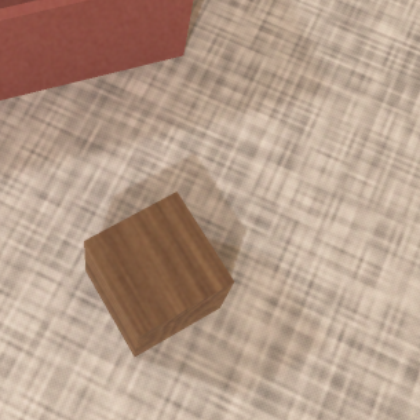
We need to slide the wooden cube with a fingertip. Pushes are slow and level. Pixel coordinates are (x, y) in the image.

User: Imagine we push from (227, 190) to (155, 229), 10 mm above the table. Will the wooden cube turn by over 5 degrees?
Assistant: Yes
